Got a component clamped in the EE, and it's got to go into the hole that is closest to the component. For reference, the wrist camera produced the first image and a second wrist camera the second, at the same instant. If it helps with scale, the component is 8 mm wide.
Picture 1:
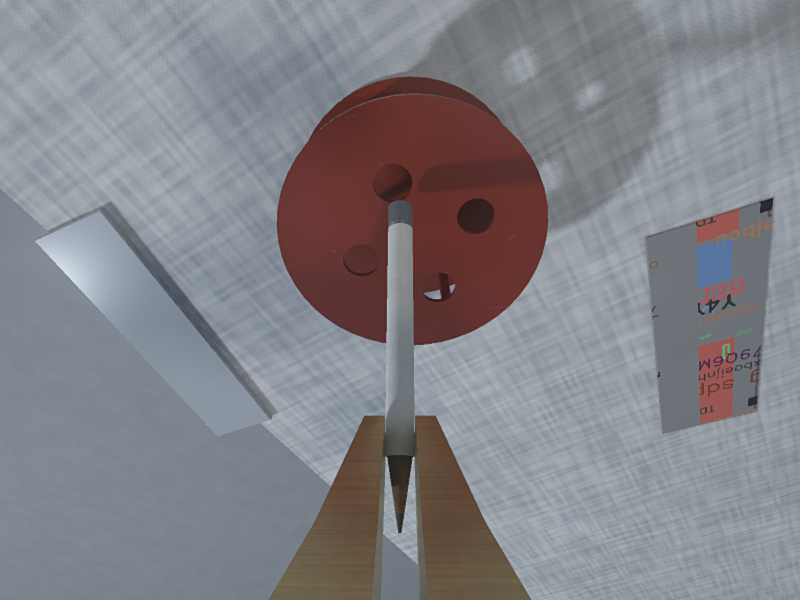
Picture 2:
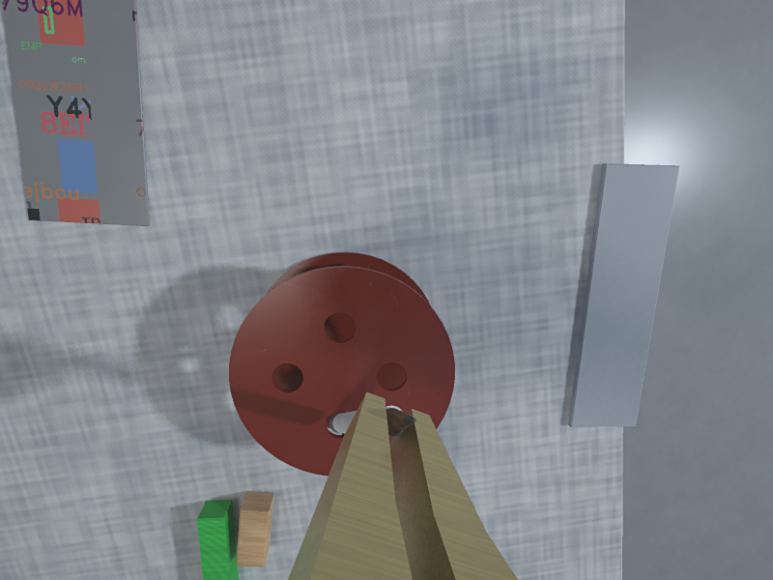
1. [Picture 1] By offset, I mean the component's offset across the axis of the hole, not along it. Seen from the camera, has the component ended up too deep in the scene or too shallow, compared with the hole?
Too deep
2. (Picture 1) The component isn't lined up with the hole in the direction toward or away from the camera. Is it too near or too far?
Too far
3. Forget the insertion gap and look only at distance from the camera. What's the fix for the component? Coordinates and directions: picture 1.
Move it toward the camera.
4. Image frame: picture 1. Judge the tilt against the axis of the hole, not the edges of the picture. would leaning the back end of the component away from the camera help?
no
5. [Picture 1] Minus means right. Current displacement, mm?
-2.6 mm
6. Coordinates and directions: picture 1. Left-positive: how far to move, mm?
2.6 mm
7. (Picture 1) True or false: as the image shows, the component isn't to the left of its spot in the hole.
True
